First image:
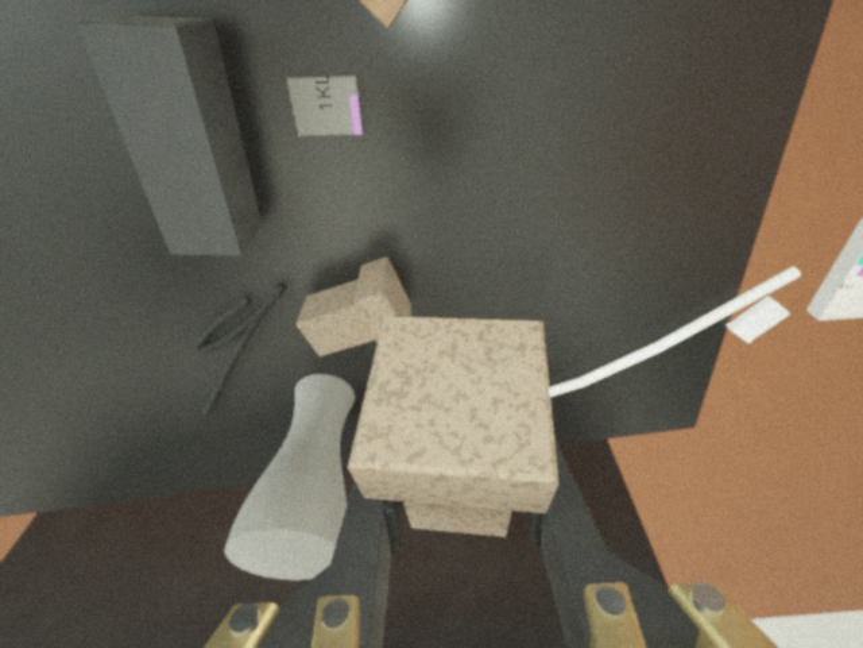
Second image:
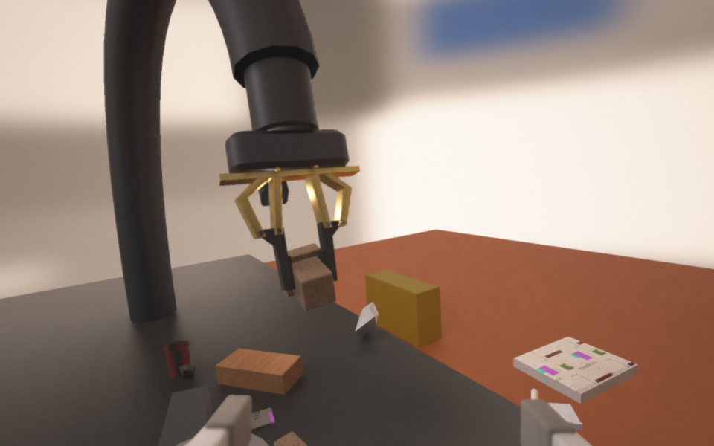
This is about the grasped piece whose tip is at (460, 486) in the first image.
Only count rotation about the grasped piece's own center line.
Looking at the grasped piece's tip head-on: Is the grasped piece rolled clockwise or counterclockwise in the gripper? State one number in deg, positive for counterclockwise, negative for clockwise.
+7.6
